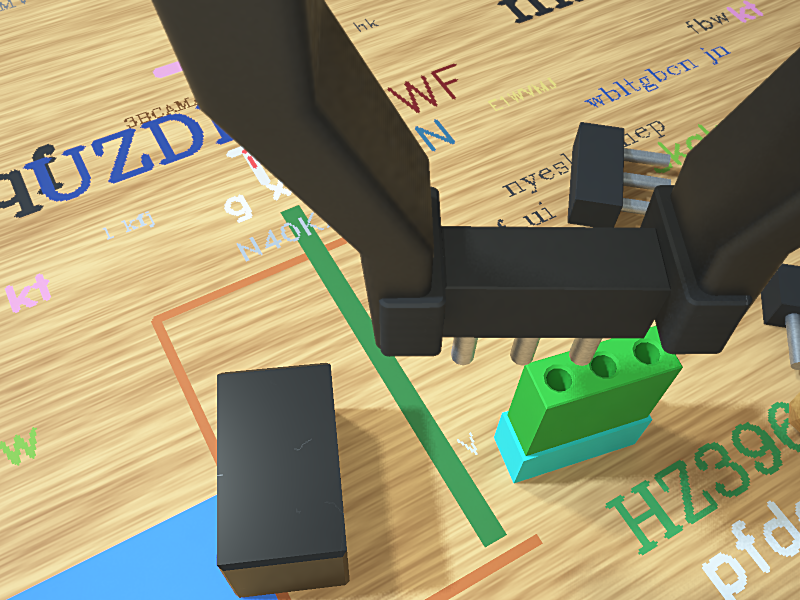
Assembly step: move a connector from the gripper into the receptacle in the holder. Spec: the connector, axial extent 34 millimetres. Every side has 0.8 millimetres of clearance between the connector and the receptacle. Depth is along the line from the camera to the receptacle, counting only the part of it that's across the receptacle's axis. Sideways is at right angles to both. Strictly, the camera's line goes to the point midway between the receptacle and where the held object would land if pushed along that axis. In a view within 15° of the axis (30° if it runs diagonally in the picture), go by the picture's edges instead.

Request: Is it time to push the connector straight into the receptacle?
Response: Not yet. Twist the connector 18.0 degrees anticlockwise, as seen from its upper end. Shift the connector 0.0172 m to the right and 0.0237 m away from the viewer. Then slide it straight in.
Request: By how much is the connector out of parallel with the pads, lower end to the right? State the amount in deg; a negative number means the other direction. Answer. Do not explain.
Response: -1.4
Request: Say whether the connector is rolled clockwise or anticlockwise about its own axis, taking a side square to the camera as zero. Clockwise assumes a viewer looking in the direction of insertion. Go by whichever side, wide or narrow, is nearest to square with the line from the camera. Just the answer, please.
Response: anticlockwise
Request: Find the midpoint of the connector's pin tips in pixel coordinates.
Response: [521, 355]
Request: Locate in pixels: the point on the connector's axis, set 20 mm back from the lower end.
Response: [539, 301]
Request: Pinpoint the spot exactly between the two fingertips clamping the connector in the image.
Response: [542, 294]
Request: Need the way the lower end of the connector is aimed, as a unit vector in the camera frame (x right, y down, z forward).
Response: [-0.03, 0.55, 0.83]
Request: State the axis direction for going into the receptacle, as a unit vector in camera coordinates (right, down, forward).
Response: [-0.03, 0.54, 0.84]
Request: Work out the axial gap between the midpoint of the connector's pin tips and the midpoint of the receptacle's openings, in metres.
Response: 0.0284 m
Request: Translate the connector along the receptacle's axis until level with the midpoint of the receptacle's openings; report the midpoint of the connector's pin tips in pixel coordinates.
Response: [501, 414]
